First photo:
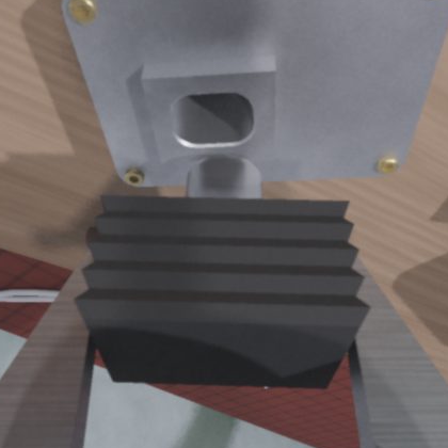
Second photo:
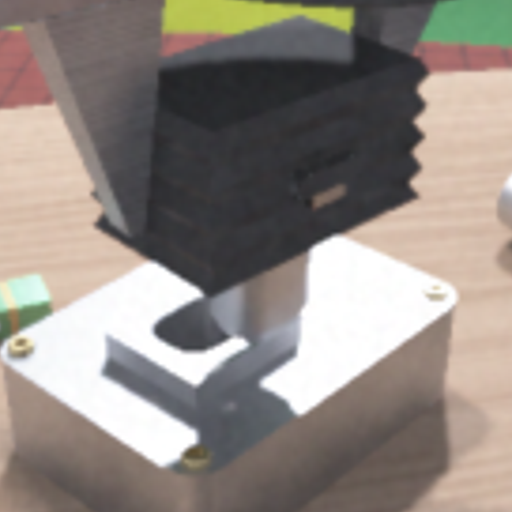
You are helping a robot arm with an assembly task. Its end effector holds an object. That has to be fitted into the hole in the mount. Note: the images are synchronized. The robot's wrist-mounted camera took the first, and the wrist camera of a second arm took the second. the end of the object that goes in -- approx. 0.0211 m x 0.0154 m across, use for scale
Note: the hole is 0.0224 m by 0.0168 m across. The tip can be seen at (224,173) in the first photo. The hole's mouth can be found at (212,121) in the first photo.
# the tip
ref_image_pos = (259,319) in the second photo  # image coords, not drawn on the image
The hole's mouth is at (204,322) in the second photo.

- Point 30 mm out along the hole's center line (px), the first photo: (208,202)
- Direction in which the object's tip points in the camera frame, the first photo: [0.03, -0.79, 0.61]
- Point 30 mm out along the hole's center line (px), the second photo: (201,201)
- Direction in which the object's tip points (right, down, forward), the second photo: [-0.02, 0.83, 0.56]
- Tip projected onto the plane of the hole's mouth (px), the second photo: (259,343)
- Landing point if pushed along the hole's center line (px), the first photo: (224,159)

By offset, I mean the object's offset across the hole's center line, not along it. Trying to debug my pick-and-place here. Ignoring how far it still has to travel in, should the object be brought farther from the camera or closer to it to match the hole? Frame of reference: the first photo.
Closer

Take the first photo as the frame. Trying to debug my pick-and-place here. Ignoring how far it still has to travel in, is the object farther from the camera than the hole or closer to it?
Farther

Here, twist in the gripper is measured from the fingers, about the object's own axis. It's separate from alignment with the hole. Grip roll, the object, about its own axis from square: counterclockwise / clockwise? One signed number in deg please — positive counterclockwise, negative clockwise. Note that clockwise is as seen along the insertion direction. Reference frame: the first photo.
0

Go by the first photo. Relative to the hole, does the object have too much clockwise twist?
Yes.

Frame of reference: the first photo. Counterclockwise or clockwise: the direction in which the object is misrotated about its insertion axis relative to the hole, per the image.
clockwise

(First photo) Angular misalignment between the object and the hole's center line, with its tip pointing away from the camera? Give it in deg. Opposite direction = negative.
0

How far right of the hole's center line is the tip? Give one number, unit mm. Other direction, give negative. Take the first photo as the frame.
4

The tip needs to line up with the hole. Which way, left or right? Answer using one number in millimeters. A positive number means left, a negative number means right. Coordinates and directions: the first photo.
4
